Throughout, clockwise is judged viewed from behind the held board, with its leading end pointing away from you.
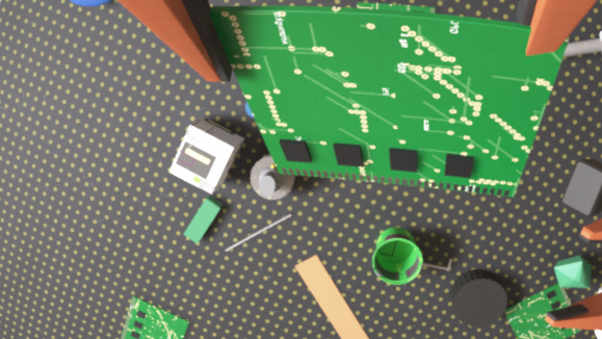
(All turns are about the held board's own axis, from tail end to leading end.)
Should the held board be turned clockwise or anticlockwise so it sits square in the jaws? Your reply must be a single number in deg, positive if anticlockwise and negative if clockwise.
5
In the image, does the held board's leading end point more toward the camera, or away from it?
away
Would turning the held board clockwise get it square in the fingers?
no
